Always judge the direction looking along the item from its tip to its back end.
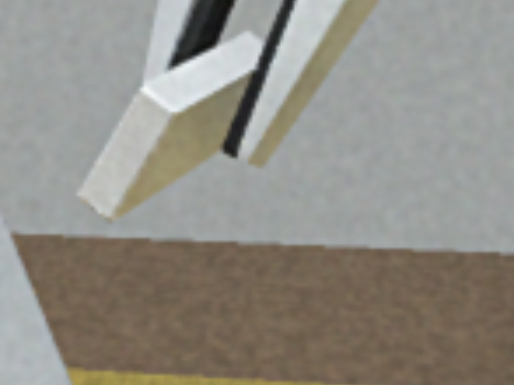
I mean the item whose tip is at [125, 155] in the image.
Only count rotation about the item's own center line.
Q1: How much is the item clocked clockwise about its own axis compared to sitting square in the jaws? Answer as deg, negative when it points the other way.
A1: 14
